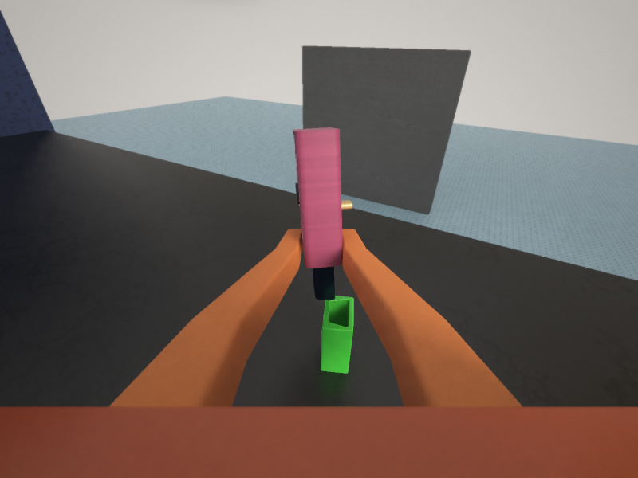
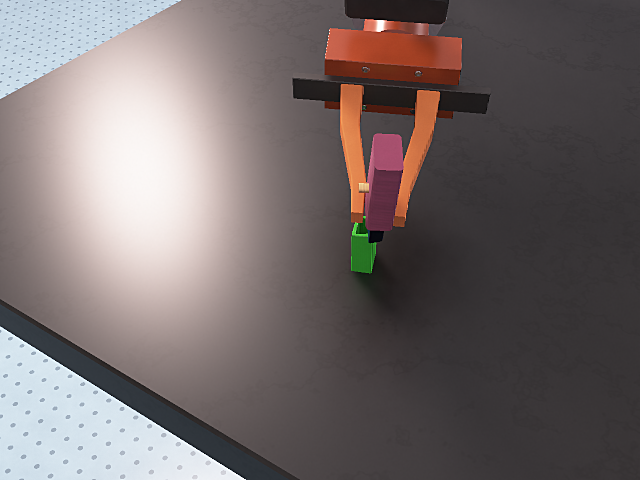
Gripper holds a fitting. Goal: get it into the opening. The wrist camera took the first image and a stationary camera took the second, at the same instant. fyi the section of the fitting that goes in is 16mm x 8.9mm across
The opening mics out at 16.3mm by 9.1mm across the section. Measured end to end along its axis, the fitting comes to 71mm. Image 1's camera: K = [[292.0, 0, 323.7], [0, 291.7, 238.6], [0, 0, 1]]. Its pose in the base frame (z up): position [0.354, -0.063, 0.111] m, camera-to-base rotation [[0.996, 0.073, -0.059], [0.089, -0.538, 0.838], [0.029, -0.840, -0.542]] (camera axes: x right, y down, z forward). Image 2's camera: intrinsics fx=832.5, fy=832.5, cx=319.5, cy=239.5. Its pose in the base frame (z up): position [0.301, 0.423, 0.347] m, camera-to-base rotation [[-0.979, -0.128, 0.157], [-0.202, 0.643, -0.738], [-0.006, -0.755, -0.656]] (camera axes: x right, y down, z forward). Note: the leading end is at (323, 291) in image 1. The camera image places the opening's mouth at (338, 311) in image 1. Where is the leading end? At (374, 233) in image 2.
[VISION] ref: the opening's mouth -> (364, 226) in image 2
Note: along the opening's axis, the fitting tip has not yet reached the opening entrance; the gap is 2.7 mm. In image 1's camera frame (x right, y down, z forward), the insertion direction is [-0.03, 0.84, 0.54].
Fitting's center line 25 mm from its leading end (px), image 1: (320, 242)
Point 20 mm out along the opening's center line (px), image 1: (341, 277)
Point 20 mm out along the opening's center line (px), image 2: (365, 200)
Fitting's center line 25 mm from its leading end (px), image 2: (379, 207)
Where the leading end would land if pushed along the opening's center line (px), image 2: (374, 237)
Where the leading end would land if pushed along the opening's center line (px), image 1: (323, 295)
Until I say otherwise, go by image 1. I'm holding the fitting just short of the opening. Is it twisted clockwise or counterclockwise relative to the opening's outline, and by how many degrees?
Counterclockwise, 12 degrees.
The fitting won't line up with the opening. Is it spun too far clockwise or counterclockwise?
It's spun 12° too far counterclockwise.
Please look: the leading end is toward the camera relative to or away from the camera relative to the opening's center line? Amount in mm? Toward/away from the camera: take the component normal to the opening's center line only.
9.3 mm away
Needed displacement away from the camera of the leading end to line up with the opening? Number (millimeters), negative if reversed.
-9.3
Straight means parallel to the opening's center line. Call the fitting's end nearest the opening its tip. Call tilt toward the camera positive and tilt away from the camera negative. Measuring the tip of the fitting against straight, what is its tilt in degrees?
+10°
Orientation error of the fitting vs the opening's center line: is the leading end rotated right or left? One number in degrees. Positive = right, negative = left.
5
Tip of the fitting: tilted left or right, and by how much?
Right by 5°
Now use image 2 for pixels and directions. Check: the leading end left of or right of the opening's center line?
Right
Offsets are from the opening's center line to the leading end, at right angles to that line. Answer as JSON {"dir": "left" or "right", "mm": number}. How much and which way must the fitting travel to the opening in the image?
{"dir": "left", "mm": 6.4}
